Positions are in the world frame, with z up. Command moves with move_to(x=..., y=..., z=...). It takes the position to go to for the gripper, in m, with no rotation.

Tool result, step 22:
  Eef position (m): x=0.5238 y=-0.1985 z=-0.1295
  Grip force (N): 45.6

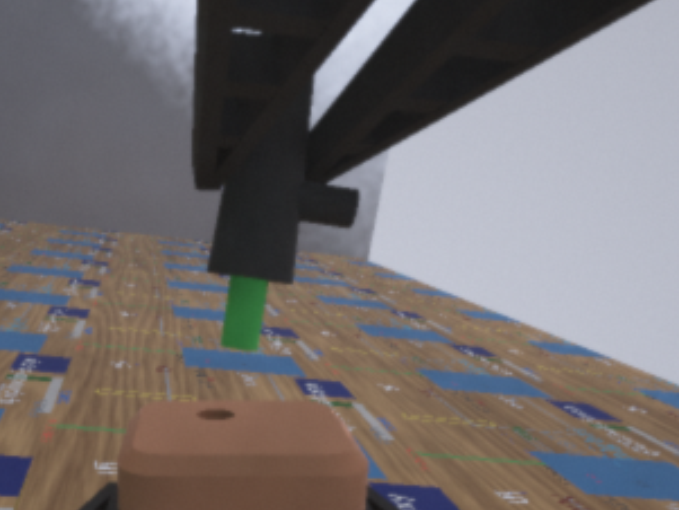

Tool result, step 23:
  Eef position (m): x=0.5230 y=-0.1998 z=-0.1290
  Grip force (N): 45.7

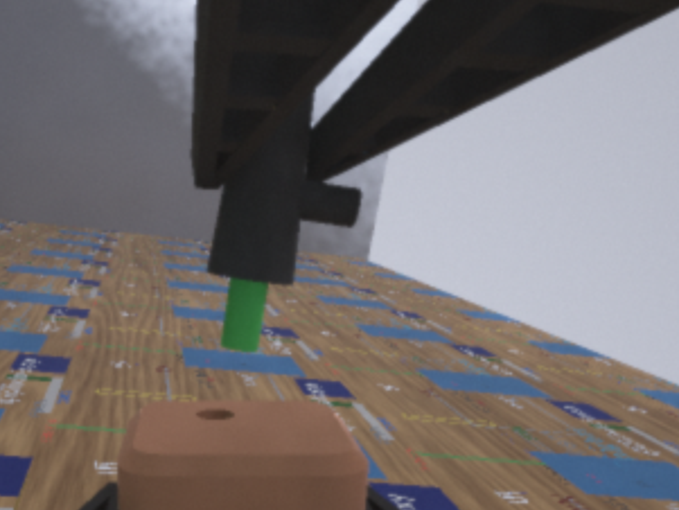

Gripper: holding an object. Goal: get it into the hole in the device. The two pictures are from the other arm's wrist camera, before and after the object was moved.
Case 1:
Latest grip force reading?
45.7 N
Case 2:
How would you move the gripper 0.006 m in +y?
move_to(x=0.5230, y=-0.1938, z=-0.1290)
